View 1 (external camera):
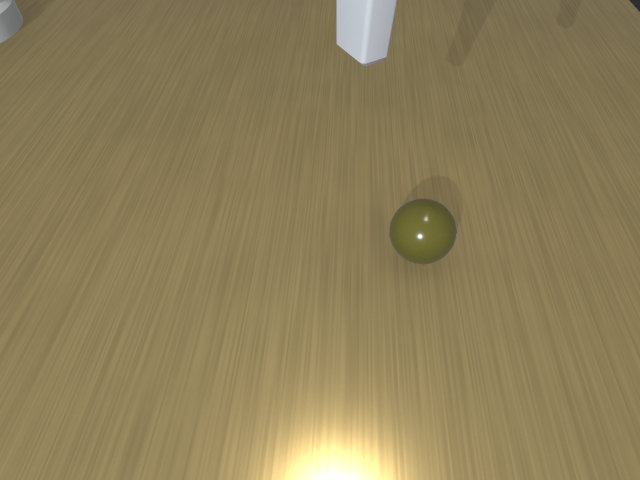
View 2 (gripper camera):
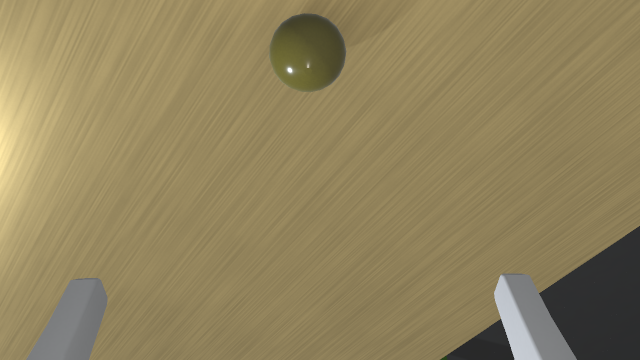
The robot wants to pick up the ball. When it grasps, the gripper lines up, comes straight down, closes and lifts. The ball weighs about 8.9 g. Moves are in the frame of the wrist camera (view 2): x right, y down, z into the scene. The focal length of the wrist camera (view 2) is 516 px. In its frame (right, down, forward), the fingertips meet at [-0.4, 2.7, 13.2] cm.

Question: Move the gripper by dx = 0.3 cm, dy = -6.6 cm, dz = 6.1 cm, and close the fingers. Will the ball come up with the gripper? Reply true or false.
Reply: false

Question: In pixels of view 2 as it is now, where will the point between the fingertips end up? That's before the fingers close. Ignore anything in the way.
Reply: [317, 77]

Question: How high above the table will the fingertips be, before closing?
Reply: 3.3 cm

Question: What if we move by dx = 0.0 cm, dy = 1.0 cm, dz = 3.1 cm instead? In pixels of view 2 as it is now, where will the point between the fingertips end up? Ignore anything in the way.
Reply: [306, 299]

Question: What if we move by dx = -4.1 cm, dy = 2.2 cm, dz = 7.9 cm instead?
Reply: [209, 301]

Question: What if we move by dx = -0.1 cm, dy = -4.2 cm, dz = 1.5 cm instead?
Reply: [300, 128]

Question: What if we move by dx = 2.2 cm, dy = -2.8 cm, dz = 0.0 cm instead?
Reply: [387, 176]

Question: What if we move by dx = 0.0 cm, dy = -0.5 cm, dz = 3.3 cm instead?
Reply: [305, 250]

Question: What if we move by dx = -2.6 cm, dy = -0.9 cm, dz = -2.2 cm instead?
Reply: [179, 264]

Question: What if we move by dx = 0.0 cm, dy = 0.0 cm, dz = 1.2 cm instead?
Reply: [304, 277]
